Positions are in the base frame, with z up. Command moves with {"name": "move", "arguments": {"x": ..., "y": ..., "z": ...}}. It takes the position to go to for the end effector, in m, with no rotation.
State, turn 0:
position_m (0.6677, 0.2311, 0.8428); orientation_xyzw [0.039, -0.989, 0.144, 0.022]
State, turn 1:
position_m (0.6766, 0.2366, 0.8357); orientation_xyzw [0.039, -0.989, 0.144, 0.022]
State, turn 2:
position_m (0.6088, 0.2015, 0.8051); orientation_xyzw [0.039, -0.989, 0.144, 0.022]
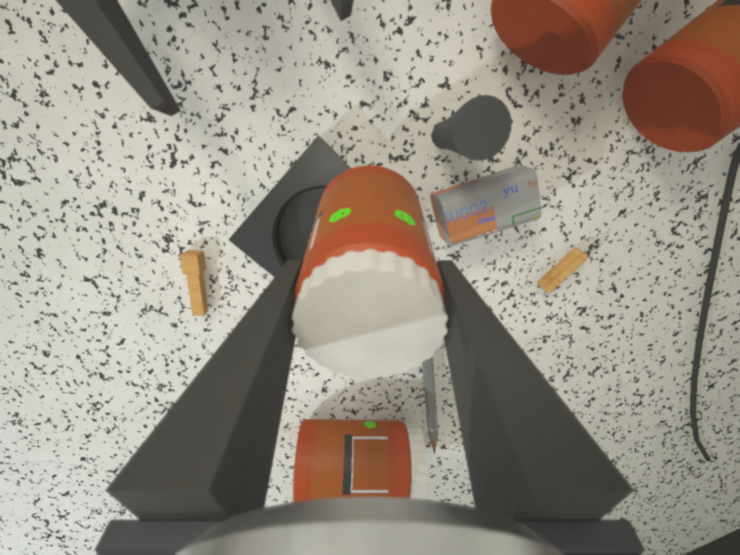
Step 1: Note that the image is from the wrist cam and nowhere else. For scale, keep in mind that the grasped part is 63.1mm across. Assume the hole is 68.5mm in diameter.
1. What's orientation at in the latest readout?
[0.039, -0.989, 0.144, 0.022]

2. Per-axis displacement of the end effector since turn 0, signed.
(-0.0589, -0.0296, -0.0377)
